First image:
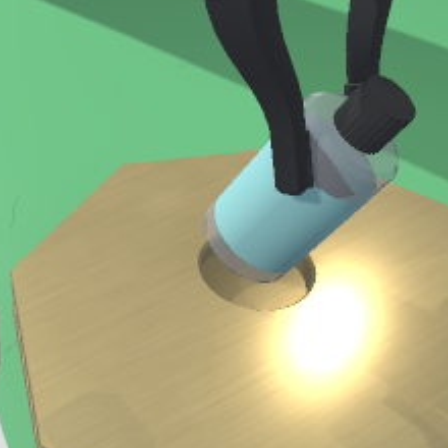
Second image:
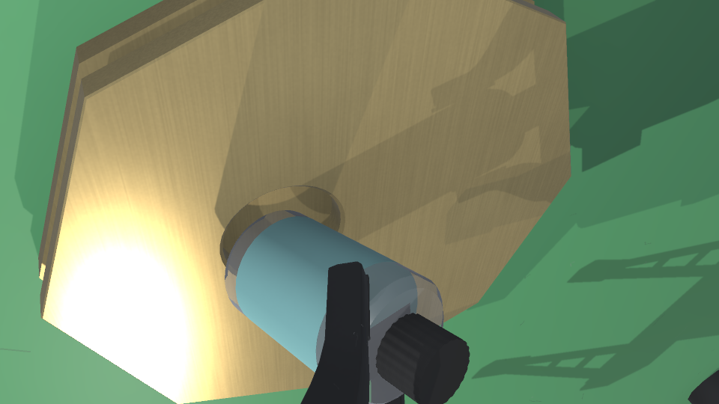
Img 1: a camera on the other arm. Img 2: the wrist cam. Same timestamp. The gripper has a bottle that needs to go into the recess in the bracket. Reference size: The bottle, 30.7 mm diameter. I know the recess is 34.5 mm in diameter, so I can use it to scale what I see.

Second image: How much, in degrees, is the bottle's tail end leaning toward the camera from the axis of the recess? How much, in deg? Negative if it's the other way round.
13

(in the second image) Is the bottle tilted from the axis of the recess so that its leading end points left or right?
left
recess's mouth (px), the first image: x=256, y=266
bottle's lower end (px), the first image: x=243, y=244
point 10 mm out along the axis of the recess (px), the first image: x=263, y=243
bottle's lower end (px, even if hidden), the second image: x=271, y=261
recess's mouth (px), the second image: x=285, y=236
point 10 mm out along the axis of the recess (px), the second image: x=296, y=262
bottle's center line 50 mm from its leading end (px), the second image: x=402, y=346
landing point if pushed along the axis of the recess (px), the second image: x=265, y=247
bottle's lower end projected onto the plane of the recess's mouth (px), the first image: x=239, y=258
